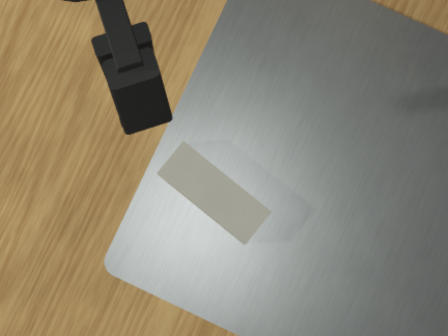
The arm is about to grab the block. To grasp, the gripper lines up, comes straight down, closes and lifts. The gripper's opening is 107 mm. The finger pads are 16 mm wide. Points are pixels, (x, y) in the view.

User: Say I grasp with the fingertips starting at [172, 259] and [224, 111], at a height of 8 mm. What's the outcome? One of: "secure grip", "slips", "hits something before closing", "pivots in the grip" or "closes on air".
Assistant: secure grip
